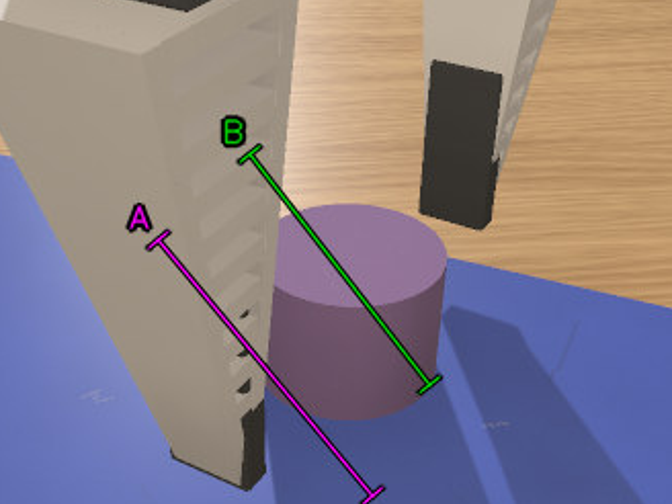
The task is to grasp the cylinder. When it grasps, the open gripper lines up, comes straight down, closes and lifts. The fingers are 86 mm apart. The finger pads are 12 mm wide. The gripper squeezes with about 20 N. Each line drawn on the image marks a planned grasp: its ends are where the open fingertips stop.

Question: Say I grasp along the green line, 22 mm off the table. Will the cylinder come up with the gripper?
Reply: Yes
